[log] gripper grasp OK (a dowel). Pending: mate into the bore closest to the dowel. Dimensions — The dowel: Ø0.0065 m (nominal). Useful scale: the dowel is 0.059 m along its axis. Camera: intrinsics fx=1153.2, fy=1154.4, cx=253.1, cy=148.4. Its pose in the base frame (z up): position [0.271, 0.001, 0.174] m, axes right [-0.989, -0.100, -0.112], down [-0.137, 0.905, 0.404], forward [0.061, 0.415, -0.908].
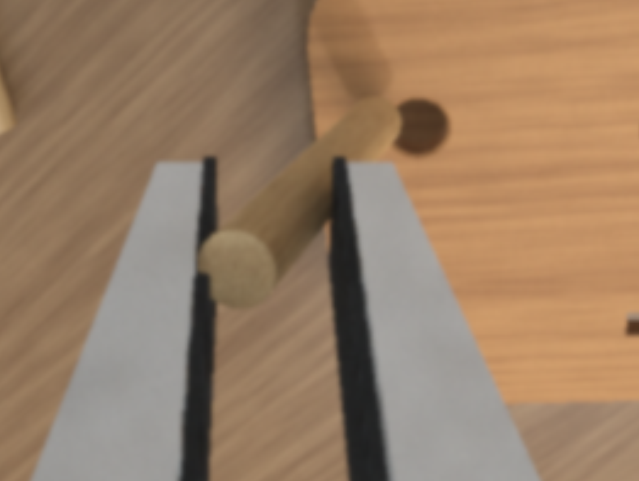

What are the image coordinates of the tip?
(375, 121)

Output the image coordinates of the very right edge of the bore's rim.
(448, 127)

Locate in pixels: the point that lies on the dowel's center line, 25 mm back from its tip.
(331, 167)

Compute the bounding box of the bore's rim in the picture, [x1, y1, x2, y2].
[387, 99, 447, 155]

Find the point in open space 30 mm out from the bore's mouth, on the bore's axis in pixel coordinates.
(422, 235)

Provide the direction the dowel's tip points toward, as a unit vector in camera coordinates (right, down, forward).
[0.28, -0.22, 0.93]

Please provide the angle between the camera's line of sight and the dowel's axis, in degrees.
16

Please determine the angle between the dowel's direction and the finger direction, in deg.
24

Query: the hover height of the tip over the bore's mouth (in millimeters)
6.1

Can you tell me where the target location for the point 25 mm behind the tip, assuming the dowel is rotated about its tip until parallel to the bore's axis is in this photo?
(371, 211)

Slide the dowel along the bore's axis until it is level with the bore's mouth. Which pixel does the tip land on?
(376, 103)

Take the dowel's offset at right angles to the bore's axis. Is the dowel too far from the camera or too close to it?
Too close to the camera, by 3.4 mm.

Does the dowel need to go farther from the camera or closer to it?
Farther from the camera, by 3.4 mm.

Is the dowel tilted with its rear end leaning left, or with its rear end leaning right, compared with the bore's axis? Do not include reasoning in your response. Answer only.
left

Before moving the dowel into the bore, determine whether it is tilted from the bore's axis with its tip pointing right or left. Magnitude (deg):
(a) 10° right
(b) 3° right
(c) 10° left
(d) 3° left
a

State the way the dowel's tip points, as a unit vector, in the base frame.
[-0.19, 0.16, -0.97]

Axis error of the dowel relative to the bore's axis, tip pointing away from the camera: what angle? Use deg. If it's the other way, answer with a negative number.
11

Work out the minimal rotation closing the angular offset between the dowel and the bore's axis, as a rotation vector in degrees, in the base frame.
[-9, -11, 0]

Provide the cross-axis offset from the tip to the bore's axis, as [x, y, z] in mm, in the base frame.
[-5.9, 2.6, 0.0]

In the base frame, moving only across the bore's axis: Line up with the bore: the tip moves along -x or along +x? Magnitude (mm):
5.9 mm -x

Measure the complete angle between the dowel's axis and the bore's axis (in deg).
15
